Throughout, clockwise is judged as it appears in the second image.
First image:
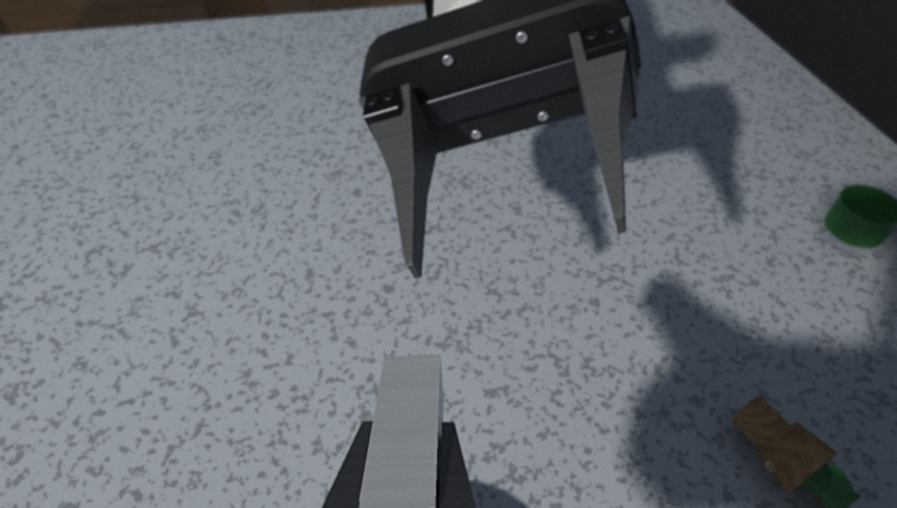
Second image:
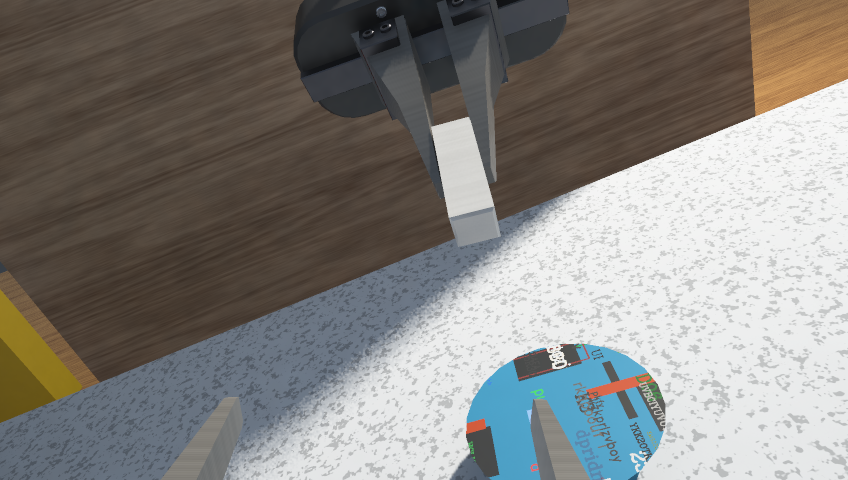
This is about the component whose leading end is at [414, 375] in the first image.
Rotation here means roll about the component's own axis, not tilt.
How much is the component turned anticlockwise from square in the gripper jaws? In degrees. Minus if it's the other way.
-3.9
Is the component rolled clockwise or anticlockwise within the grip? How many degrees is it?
3.9° clockwise
